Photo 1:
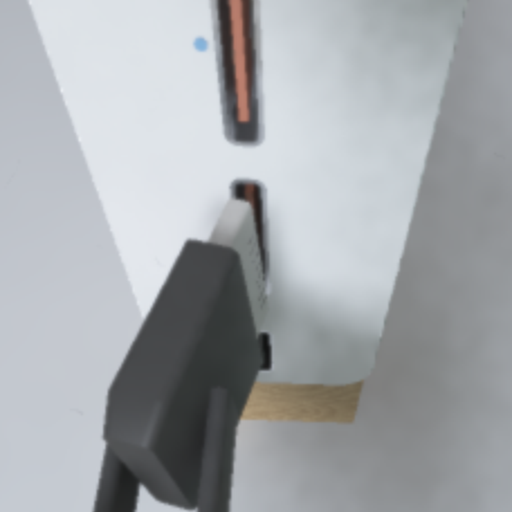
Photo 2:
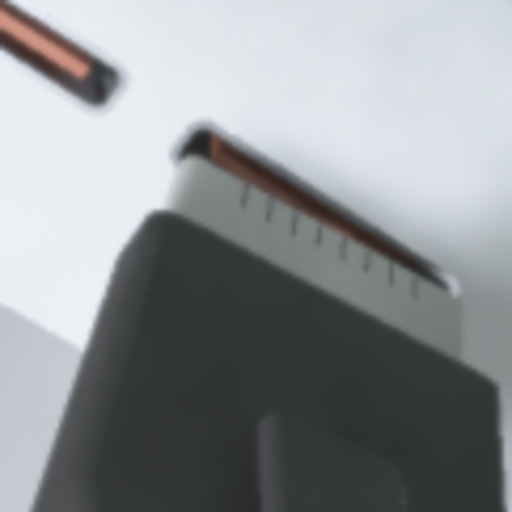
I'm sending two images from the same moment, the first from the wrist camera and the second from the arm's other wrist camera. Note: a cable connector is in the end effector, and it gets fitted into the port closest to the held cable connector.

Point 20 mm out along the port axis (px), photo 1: (245, 326)
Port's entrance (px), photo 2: (317, 224)
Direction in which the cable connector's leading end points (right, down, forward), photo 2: [0.14, -0.57, 0.81]
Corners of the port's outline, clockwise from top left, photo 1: (233, 181), (261, 183), (266, 294), (244, 293)
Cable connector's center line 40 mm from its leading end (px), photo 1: (172, 436)
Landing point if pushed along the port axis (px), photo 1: (252, 244)
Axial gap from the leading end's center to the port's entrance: 4.1 mm
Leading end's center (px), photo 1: (250, 260)
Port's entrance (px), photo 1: (252, 244)
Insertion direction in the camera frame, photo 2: [0.00, -0.37, 0.93]
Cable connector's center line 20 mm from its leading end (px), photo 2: (302, 387)
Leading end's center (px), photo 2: (320, 242)
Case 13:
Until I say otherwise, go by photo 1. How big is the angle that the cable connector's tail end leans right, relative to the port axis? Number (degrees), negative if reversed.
-15
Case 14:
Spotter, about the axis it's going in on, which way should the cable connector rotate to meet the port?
Clockwise
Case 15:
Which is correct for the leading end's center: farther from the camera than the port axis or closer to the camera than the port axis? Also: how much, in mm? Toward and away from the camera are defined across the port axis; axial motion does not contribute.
0.0 mm
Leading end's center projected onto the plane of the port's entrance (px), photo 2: (317, 224)
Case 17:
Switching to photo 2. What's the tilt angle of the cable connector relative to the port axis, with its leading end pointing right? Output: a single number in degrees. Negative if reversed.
10
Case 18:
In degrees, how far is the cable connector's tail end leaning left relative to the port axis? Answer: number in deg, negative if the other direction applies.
10
